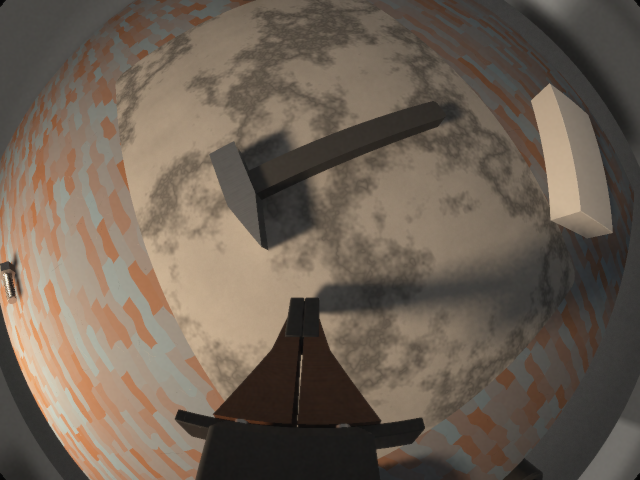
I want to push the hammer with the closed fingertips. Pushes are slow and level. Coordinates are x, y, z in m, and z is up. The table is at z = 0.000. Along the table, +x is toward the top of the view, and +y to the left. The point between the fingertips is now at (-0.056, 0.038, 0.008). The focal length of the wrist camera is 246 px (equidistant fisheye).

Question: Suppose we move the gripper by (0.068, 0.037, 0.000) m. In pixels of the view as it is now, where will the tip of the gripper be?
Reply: (251, 206)

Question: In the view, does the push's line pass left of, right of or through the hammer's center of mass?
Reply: Left of it

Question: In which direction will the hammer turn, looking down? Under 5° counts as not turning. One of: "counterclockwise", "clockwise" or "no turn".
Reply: clockwise

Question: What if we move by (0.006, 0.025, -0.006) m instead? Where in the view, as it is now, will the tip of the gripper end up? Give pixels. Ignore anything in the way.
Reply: (268, 295)

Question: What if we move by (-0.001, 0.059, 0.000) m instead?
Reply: (219, 304)

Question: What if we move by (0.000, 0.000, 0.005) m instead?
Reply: (304, 308)

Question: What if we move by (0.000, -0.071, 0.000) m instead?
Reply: (411, 304)
